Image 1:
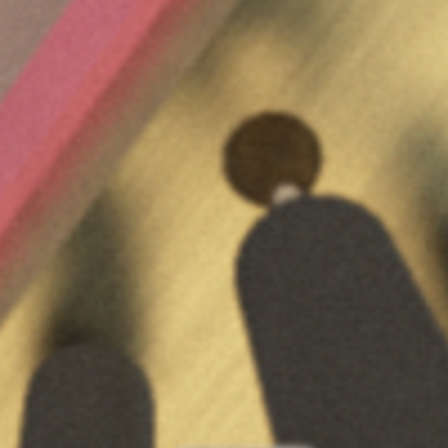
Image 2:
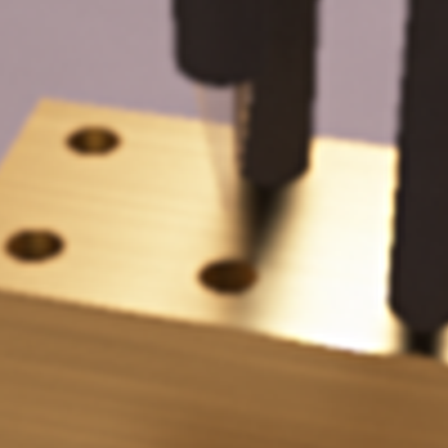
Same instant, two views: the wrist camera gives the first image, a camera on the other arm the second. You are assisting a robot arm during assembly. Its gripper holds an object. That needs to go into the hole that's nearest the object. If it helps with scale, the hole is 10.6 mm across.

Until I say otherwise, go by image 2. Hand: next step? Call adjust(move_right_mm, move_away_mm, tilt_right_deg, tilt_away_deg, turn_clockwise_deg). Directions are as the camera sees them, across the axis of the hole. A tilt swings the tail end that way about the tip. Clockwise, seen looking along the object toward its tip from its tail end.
adjust(0.2, -0.5, 2, -1, 0)
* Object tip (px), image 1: [285, 194]
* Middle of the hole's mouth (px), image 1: [272, 160]
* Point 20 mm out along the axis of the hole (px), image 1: [286, 217]
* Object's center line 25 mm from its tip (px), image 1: [314, 269]
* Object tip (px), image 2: [226, 210]
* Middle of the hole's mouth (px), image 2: [227, 276]
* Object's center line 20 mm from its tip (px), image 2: [222, 98]
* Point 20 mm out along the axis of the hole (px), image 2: [228, 171]
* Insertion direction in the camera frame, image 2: [-0.03, 0.71, 0.71]
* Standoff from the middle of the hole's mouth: 12.4 mm
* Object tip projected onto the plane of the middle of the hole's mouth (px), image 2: [226, 274]
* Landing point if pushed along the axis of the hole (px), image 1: [277, 160]
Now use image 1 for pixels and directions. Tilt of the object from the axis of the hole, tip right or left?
Left
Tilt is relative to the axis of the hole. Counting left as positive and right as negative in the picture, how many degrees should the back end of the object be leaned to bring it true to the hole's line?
1.8°
